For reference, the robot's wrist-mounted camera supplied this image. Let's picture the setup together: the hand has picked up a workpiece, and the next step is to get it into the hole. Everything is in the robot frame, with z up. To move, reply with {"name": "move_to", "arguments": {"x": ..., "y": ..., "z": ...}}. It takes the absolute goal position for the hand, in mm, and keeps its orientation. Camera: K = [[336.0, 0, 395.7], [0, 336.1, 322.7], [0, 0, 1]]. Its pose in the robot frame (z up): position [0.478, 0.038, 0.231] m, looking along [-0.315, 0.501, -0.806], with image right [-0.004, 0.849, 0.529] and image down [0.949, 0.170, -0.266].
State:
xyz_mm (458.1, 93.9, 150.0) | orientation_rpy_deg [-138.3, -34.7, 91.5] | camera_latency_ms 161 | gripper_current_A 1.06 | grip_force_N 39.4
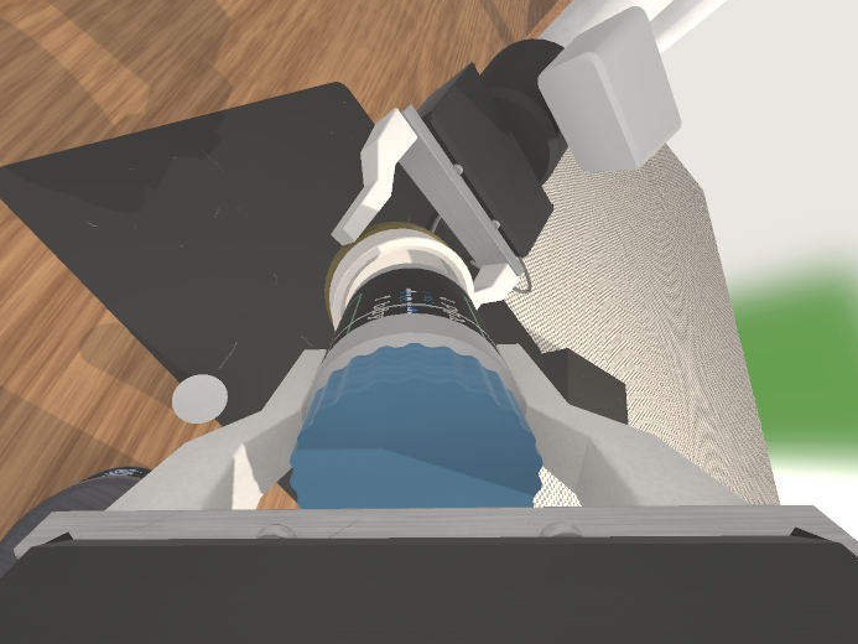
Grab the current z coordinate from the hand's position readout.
150.0
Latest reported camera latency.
161 ms
